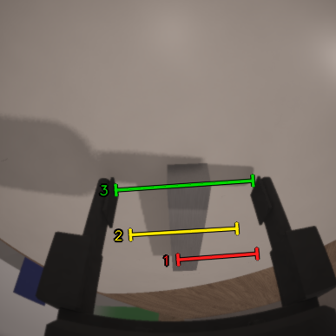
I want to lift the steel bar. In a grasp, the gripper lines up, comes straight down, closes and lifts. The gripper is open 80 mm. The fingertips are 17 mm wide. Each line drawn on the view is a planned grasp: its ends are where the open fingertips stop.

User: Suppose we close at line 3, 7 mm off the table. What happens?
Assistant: It's held firmly, and lifts cleanly.
